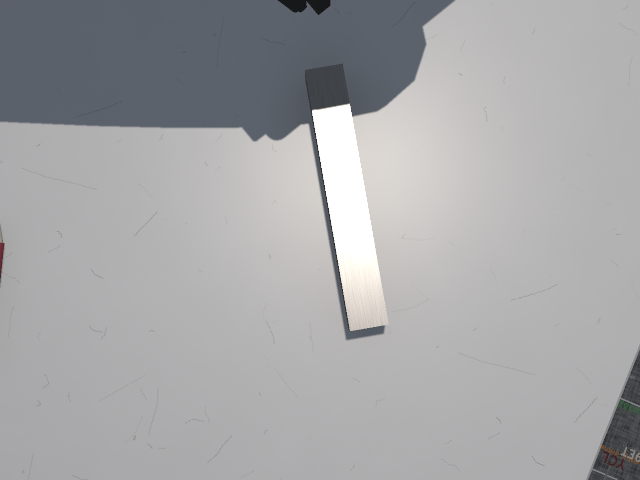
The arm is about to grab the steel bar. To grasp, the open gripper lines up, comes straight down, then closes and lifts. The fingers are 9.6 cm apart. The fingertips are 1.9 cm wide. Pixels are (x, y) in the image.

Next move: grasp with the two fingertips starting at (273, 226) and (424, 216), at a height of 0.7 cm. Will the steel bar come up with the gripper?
Yes.

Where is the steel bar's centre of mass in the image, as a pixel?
(345, 198)
